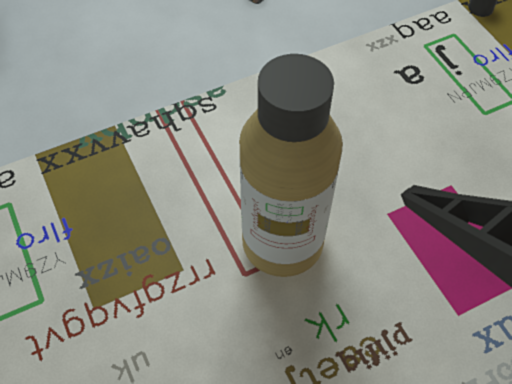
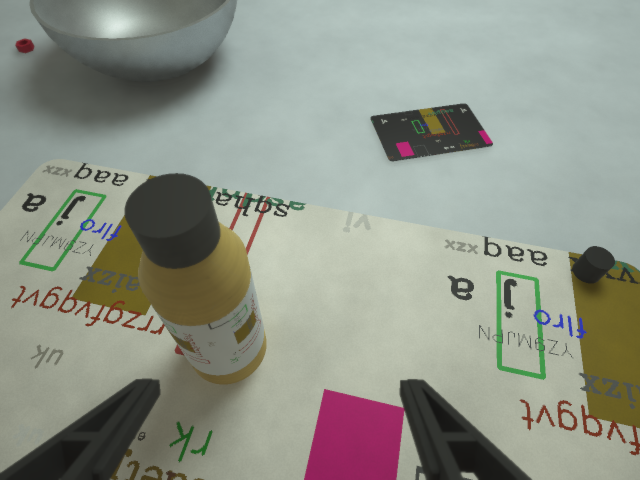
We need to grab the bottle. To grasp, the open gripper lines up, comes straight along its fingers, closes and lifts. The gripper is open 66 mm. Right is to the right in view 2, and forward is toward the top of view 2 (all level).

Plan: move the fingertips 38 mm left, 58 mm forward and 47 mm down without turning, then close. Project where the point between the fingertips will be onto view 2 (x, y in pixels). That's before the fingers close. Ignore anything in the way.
[209, 287]

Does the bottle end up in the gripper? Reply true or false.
true
